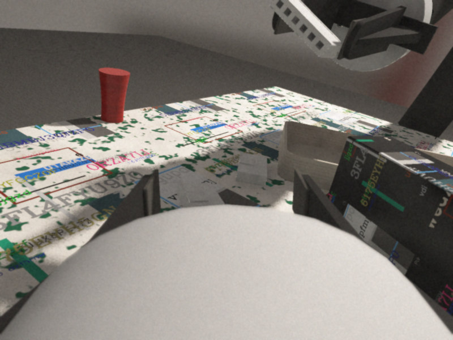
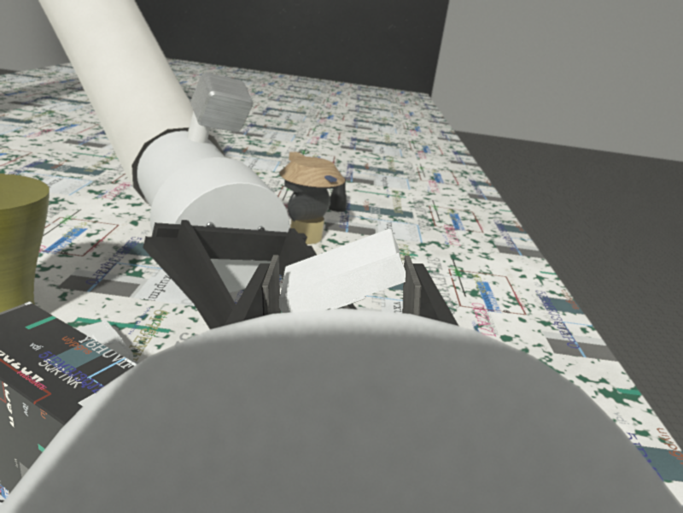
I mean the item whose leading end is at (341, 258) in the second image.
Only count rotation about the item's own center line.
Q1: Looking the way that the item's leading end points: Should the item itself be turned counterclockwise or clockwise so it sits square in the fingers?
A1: Clockwise

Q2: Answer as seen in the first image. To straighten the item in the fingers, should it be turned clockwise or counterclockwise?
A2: Counterclockwise

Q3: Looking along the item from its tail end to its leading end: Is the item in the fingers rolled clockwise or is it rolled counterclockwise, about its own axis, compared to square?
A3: Counterclockwise
